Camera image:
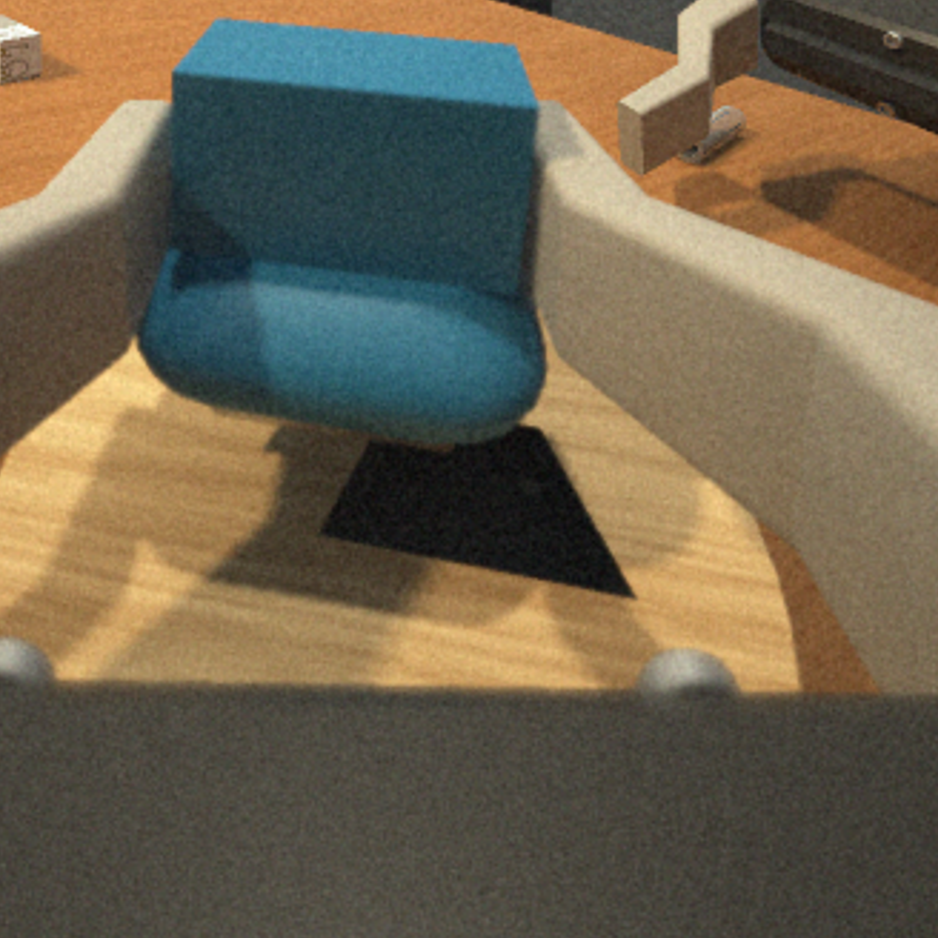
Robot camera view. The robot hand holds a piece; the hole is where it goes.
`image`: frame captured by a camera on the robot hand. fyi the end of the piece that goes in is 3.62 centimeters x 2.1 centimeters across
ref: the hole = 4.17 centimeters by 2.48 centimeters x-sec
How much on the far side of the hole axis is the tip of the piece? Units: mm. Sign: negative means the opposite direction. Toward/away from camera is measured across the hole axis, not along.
6.1
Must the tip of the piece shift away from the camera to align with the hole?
no
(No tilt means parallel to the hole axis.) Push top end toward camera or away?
away
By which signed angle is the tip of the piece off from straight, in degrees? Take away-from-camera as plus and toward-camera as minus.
+5°
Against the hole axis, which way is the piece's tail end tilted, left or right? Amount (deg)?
0°
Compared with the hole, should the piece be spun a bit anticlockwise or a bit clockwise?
clockwise
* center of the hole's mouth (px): (467, 481)
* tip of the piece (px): (337, 377)
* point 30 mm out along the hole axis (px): (485, 298)
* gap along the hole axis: 7.9 mm
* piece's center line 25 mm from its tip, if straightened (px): (346, 234)
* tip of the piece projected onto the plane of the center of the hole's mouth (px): (334, 420)
